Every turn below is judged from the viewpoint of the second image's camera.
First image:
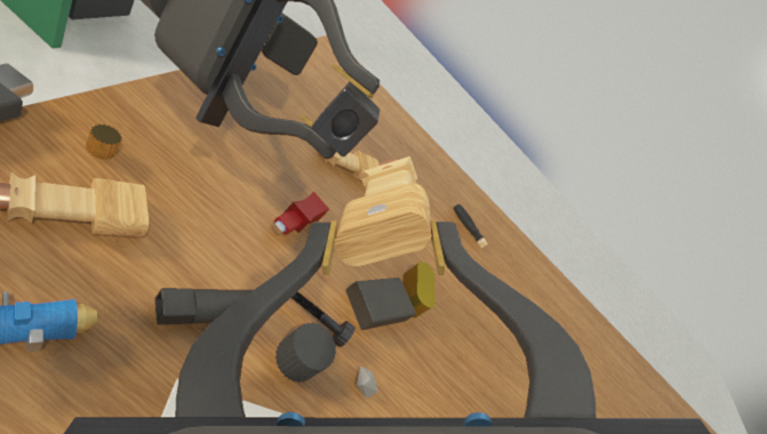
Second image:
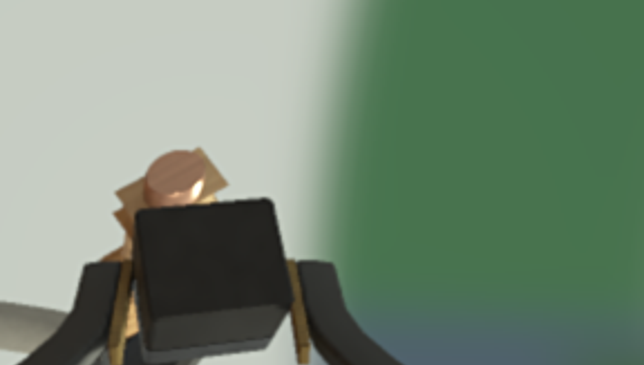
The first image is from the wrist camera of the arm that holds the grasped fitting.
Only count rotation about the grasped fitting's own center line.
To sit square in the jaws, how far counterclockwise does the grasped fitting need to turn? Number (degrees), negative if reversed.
19
